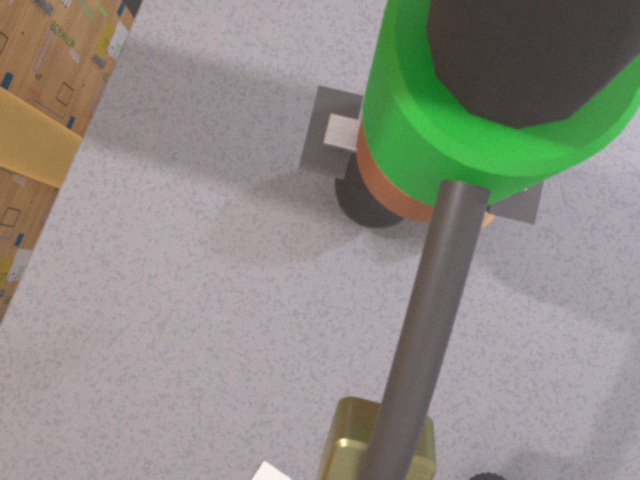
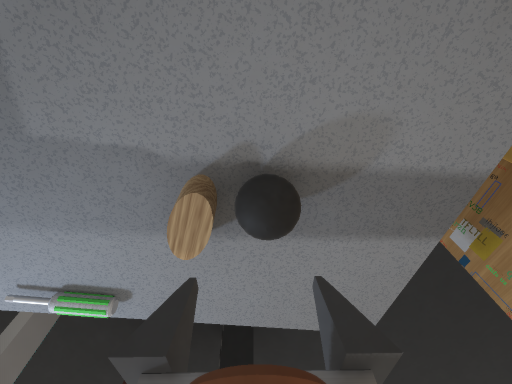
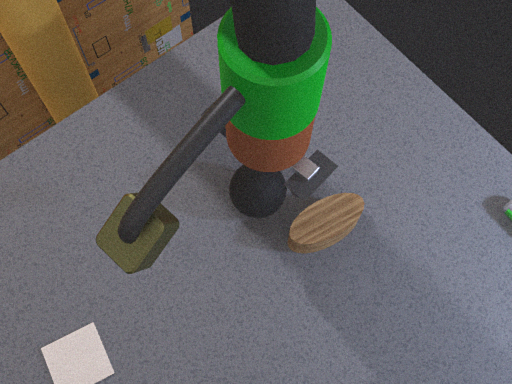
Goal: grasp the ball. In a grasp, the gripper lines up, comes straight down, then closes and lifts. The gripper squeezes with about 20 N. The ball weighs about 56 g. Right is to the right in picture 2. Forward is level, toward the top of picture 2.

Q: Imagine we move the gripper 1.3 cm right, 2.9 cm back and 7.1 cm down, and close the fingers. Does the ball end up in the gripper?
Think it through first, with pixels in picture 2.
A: Open fingertips: (231, 235) and (306, 233)
Their height above the table: 3.4 cm
Way in: clear.
The fingers overlap it by 1.2 cm from their tips.
They meet a corner or a slope.
That's too steep for friction to hold.
Answer: No.
